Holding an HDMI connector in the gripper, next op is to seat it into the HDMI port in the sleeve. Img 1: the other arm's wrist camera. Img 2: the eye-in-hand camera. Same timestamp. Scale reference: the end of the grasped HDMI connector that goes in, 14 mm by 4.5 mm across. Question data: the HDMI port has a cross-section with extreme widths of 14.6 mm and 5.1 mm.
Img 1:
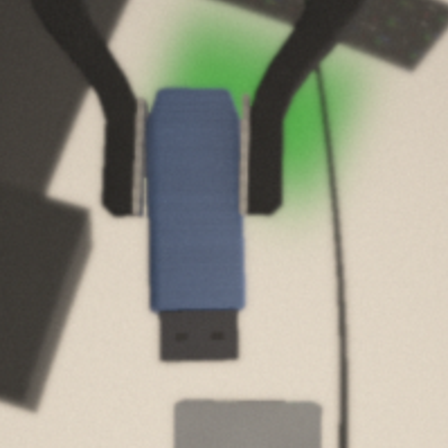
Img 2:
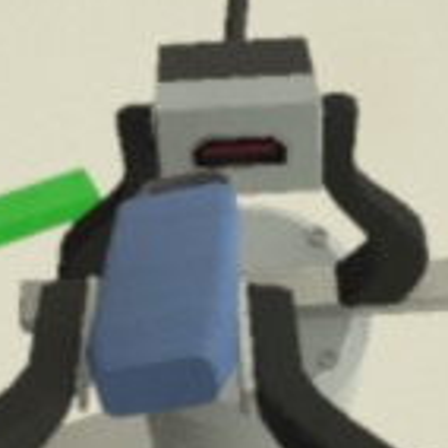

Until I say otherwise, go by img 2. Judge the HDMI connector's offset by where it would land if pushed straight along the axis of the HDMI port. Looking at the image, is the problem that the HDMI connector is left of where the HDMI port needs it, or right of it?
It's left of it.

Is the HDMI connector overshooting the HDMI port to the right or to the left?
left

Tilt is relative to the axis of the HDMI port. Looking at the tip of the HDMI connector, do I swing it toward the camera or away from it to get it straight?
Toward

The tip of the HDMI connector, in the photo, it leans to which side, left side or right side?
right

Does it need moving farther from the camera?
No.

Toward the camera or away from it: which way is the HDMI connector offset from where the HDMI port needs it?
Away

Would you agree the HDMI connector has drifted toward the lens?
No

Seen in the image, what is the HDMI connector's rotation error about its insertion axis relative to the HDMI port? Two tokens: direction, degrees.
anticlockwise 10
